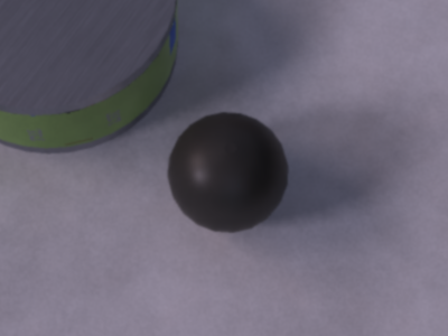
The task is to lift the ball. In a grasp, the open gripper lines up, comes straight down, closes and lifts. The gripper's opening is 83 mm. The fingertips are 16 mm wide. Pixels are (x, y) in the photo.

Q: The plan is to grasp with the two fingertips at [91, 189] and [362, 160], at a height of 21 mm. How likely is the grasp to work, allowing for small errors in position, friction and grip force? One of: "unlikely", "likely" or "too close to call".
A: likely
